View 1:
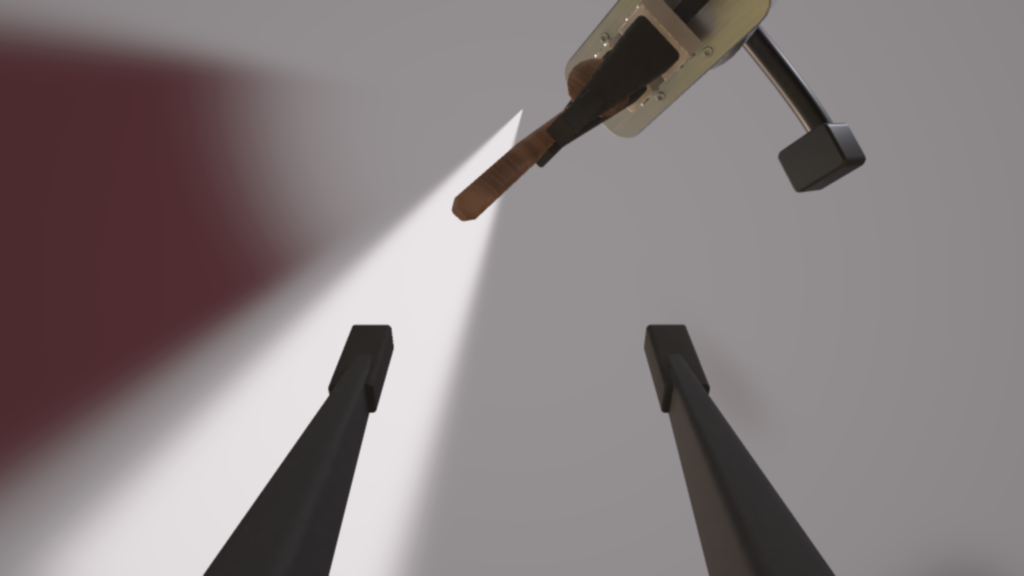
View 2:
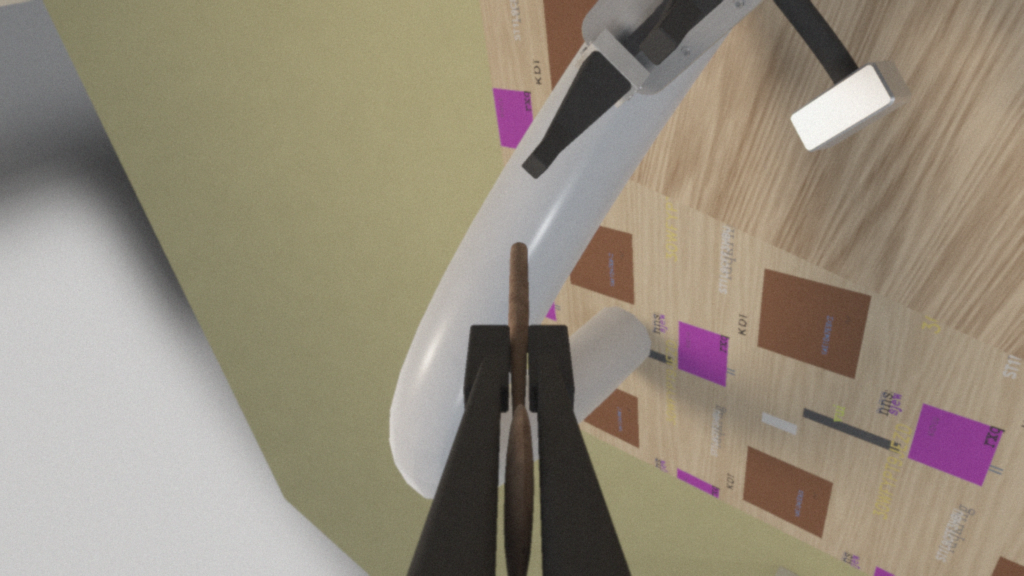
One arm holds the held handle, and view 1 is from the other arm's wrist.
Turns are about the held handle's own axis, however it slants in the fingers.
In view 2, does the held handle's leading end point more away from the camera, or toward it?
away
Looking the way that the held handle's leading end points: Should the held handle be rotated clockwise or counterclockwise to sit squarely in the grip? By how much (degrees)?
counterclockwise, 4°
